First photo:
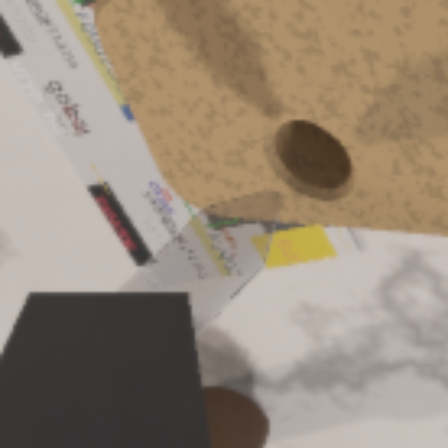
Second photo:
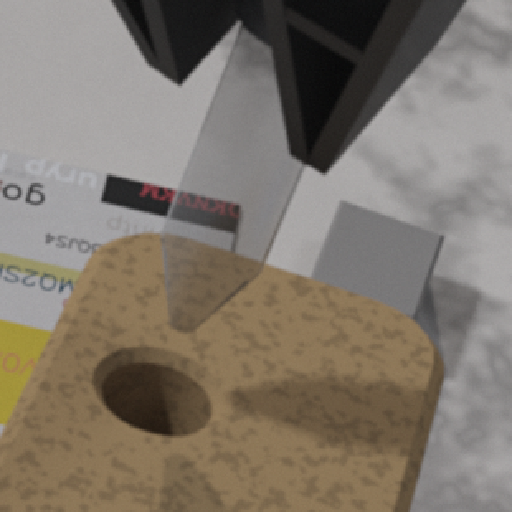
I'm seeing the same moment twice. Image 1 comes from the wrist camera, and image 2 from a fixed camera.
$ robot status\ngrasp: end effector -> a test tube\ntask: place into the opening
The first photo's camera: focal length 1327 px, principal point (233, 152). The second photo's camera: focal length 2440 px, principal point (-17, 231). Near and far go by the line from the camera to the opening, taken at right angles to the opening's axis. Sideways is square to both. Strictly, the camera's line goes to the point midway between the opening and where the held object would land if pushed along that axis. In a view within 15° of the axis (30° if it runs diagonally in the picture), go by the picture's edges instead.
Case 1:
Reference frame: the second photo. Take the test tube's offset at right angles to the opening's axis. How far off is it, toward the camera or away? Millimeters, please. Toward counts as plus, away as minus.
-0.7 mm

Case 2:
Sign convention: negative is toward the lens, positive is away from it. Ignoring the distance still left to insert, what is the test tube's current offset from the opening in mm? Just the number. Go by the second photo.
0.7

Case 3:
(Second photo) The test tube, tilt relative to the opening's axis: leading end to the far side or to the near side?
Near side

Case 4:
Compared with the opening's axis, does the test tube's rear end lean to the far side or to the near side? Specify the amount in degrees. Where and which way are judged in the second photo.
Far side, 3.7°

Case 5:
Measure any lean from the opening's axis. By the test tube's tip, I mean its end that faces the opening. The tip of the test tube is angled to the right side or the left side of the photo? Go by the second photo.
It is angled to the left side.
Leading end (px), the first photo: (273, 197)
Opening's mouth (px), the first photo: (308, 160)
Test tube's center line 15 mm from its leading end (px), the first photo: (197, 273)
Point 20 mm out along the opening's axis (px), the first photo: (225, 270)
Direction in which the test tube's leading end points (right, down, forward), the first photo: [0.57, -0.54, 0.62]
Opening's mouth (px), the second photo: (159, 390)
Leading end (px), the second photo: (181, 325)
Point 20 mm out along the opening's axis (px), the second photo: (209, 219)
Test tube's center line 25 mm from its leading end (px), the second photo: (273, 97)
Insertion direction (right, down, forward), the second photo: [-0.17, 0.79, 0.59]
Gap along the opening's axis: 7.5 mm
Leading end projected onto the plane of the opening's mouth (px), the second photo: (163, 387)
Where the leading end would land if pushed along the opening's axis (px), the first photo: (303, 158)

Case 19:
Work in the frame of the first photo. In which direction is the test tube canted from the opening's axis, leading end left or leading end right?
Right

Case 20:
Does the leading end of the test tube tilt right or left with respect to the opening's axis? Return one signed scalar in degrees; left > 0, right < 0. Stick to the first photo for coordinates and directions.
-6.0
